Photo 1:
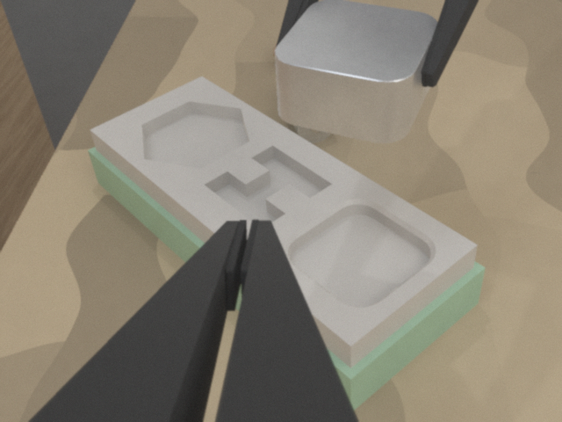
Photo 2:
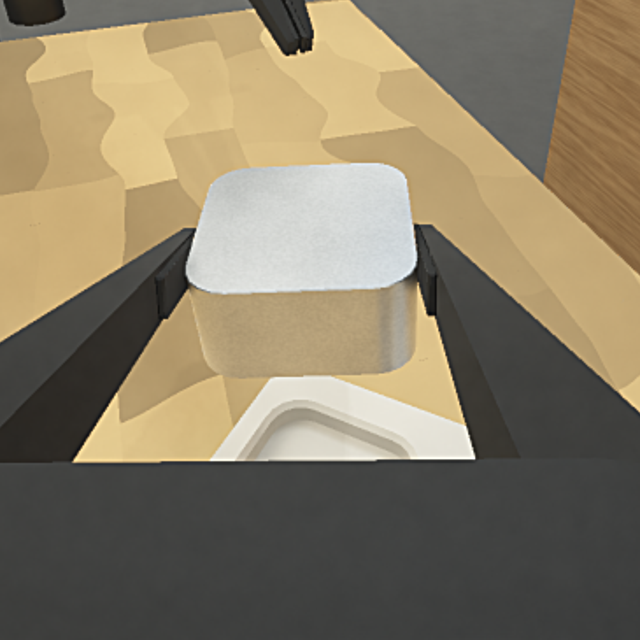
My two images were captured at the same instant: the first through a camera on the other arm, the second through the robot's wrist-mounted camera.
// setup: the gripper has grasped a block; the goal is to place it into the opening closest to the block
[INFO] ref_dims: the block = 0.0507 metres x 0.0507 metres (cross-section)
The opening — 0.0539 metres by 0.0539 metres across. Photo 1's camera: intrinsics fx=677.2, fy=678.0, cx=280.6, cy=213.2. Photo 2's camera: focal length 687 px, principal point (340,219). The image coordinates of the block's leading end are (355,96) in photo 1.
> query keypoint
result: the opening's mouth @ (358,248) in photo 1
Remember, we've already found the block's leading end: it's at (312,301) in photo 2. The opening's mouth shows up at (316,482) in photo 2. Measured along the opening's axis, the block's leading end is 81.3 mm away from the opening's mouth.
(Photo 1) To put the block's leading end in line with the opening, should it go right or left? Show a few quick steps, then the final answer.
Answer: Bottom at (355,96), opening at (358,248)
Gap along the axis ≈ 81.3 mm
Pushed straight in, it lands at (354,245)
Its miss has a component of 4.3 px left
Scale that way ≈ 2.15 px/mm
Offset = 4.3 / 2.15 = 2.0 mm
Answer: Right

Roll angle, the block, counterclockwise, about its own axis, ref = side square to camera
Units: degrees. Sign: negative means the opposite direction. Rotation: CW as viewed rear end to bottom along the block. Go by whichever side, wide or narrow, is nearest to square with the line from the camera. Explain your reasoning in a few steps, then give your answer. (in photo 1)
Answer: Across its bottom, its midline runs from (295,85) to (419,109)
Square to the camera, that would run from (290,95) to (422,98)
So it's rolled about 17° clockwise
Answer: -17

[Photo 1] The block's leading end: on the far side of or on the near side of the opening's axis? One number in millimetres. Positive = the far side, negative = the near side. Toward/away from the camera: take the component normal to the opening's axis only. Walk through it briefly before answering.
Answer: Photo 1: bottom at (355,96), opening at (358,248)
Photo 2: bottom at (312,301), opening at (316,482)
Let g be the gap along the axis, d the offset away from photo 1's camera, and s the offset to the right in photo 1
s ≈ -2.0 mm
In photo 1 it looks 58.8 mm out along the axis: 0.7 g + 0.71 d = 58.8
In photo 2 it looks 43.2 mm out along the axis: 0.55 g - 0.82 d - 0.18 s = 43.2
Solving: g = 81.5 mm, d = 2.4 mm
Answer: 2.4

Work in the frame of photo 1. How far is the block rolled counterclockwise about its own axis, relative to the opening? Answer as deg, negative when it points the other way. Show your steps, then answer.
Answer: Across its bottom, its midline runs from (295,85) to (419,109)
Matched to the opening, that would run from (311,71) to (405,124)
So it's rolled about 26° counterclockwise
Answer: 26
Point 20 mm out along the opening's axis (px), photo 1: (359,217)
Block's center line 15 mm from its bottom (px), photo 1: (356,62)
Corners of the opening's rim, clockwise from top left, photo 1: (277,248), (357,195), (441,248), (359,312)
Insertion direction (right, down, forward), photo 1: [0.07, 0.74, 0.67]
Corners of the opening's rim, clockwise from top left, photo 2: (286,395), (423,448), (355,594), (200,518)
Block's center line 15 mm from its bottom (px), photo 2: (307,256)
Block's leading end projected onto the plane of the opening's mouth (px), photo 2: (324,486)

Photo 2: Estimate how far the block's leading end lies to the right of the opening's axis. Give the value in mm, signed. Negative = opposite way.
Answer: 2.4

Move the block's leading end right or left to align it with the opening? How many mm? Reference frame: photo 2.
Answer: Left, 2.4 mm

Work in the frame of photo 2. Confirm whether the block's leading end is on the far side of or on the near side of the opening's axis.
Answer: Near side

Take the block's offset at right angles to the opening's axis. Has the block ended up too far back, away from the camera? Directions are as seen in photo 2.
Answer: No
